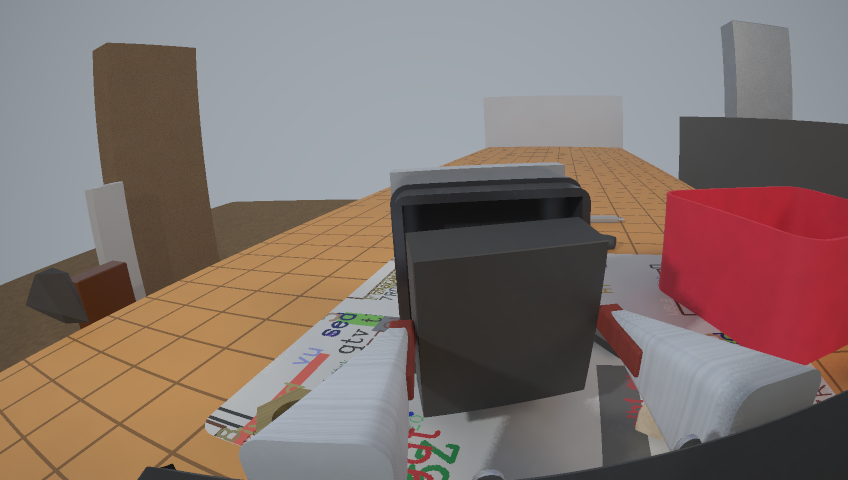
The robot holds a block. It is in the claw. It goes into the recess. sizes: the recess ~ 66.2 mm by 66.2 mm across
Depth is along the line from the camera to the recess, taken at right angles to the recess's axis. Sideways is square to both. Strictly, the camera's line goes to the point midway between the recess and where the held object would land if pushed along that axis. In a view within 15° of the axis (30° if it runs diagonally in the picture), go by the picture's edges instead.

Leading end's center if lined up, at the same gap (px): (500, 297)
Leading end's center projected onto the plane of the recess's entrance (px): (491, 292)
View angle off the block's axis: 35°
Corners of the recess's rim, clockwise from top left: (401, 205), (582, 196), (573, 354), (414, 367)
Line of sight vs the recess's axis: 24°
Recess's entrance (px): (496, 287)
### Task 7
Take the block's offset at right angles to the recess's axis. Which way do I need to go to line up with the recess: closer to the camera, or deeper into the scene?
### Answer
Closer to the camera.
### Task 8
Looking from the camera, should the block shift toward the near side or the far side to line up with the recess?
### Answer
Near side
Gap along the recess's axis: 9 mm
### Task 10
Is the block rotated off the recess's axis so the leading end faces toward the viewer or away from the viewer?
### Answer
Toward
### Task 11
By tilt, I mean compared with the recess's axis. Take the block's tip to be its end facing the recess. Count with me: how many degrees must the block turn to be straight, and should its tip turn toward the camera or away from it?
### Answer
9 degrees, away from the camera.
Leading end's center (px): (494, 303)
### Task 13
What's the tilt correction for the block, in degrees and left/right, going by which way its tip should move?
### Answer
4° right
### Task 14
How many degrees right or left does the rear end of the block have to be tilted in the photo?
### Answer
4° left.
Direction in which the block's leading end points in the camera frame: [-0.13, -0.37, 0.92]
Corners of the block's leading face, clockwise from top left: (405, 232), (578, 216), (562, 355), (416, 378)
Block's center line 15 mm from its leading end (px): (507, 325)
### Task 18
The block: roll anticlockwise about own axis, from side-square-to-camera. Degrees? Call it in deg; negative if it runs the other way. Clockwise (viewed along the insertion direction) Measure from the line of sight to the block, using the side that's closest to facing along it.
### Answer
-25
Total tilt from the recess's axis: 10°
